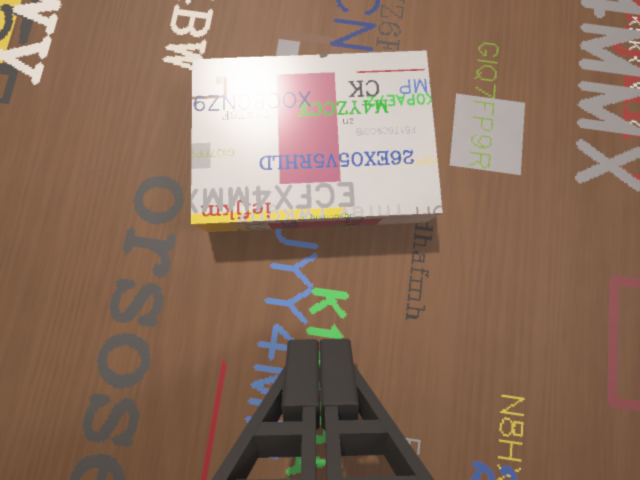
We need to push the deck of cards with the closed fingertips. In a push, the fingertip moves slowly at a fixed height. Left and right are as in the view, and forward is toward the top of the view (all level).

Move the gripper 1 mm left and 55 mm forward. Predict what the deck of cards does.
It slides along with almost no turn.
